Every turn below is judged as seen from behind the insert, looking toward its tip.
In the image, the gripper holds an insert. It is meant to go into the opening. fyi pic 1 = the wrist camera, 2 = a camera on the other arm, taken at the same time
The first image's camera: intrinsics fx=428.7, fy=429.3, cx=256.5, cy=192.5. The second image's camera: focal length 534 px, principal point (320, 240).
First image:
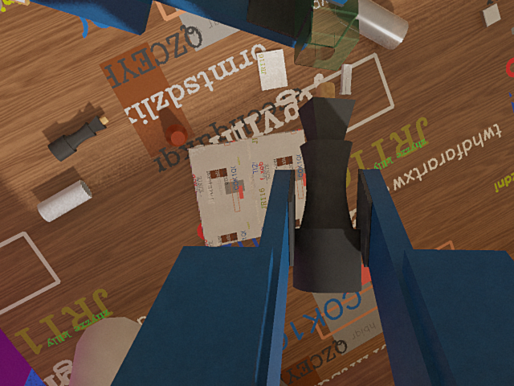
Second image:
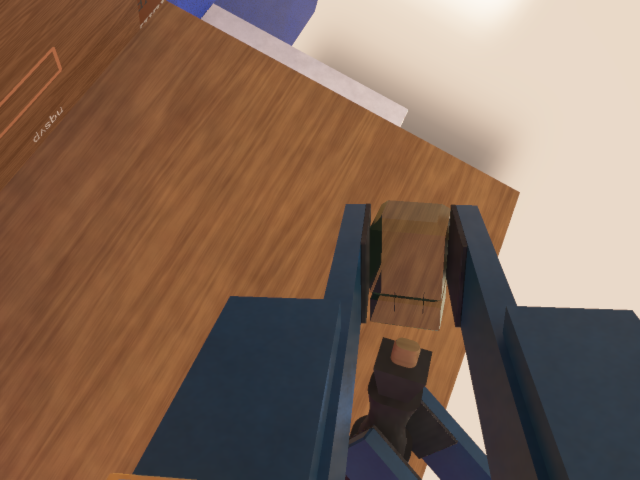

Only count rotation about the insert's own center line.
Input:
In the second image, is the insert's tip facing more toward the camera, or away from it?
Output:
Toward
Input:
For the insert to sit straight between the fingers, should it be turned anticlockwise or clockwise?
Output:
Anticlockwise
